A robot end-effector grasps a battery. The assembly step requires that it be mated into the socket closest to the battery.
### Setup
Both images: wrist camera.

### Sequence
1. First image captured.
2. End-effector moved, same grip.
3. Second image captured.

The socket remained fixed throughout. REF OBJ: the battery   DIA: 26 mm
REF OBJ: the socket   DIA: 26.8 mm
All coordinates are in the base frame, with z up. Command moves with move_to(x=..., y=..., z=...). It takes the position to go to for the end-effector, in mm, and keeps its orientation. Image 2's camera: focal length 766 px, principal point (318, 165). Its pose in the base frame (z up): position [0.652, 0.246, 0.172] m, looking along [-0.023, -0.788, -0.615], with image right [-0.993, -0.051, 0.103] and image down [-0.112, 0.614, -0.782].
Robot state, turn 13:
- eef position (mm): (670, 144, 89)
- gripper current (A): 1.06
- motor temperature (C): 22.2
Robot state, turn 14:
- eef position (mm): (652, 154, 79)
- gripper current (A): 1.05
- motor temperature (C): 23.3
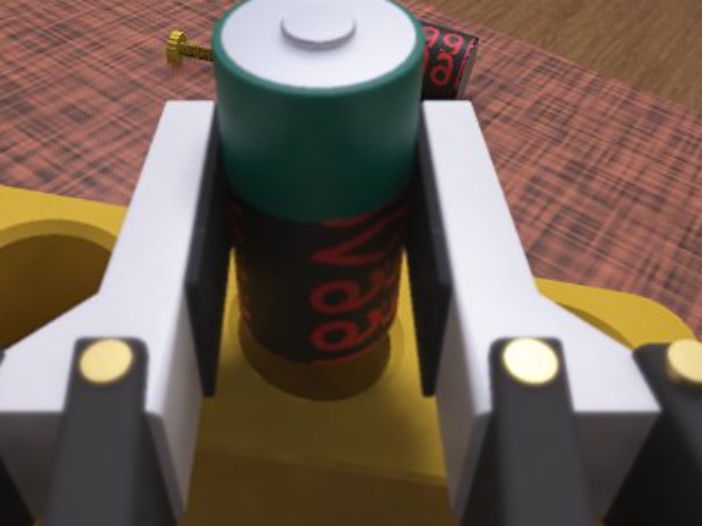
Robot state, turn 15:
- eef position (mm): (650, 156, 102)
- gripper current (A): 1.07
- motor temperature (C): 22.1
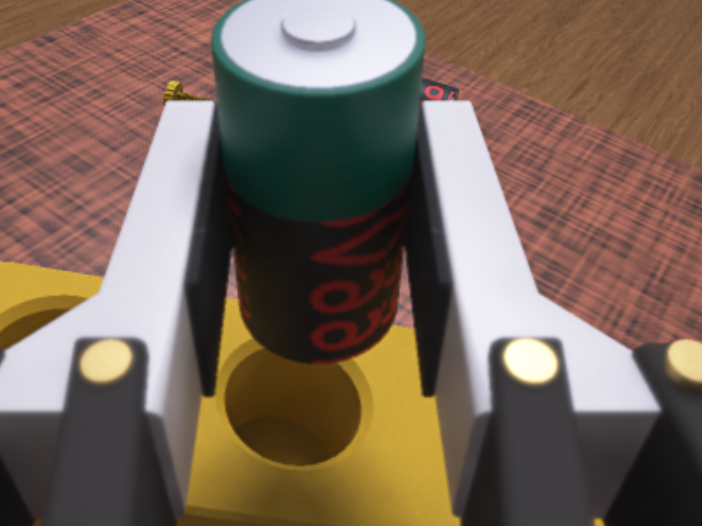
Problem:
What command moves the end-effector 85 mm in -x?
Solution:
move_to(x=565, y=156, z=102)
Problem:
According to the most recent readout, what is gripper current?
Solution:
1.07 A
